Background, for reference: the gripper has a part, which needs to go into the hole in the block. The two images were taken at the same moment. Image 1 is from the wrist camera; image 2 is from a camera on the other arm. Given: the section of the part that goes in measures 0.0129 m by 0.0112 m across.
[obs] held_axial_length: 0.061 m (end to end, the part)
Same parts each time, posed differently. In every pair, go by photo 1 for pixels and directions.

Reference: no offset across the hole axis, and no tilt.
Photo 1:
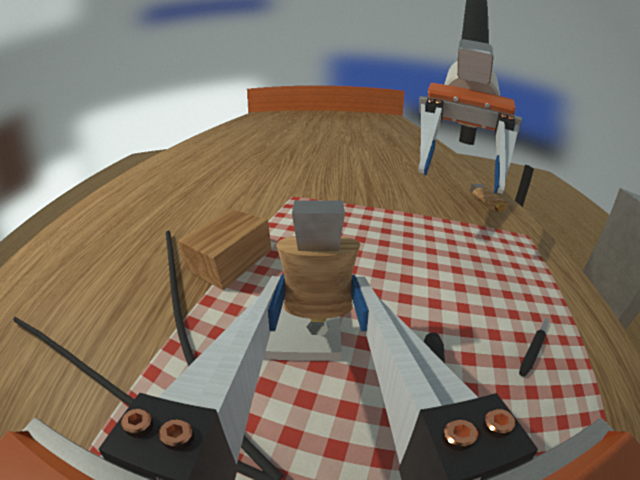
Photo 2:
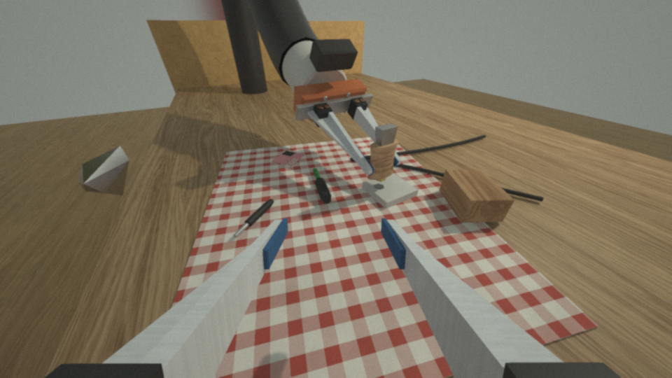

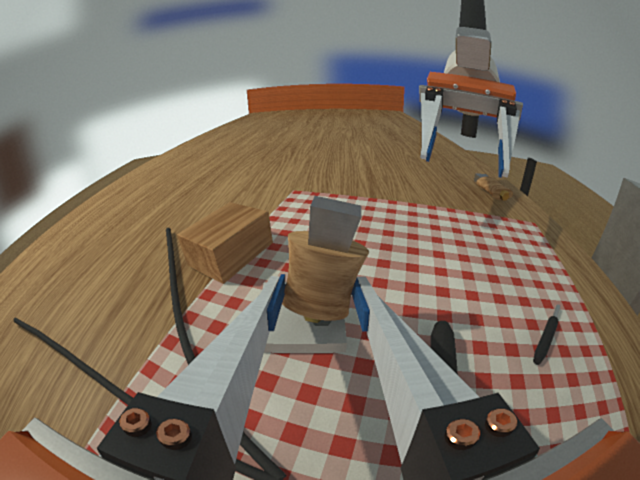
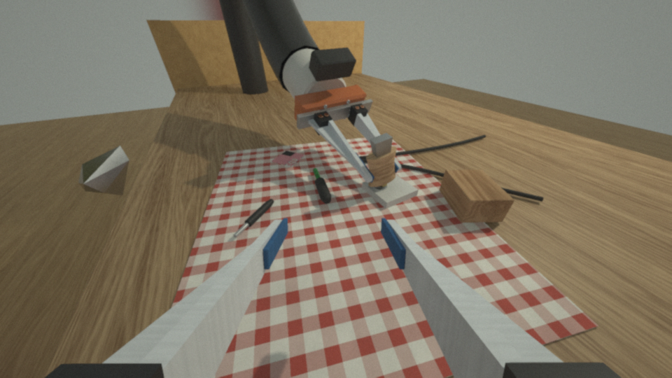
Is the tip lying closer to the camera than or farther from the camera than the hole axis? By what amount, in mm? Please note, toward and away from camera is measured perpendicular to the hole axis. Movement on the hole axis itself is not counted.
0 mm
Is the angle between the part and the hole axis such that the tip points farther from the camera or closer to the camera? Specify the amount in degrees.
closer, 2 degrees
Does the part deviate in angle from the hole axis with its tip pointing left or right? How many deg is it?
left, 11 degrees
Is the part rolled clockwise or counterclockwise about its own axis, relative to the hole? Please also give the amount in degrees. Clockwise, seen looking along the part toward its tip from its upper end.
clockwise, 8 degrees
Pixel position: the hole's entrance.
(321, 317)
